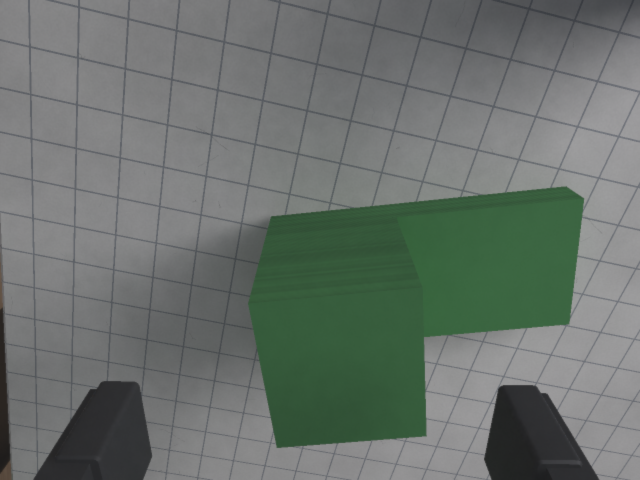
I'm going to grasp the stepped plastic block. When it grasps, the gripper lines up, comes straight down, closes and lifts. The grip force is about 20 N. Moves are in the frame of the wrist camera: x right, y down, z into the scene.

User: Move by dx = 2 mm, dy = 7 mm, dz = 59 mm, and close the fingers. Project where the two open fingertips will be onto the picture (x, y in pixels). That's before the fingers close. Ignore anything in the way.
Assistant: [209, 378] and [438, 380]

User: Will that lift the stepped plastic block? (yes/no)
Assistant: yes
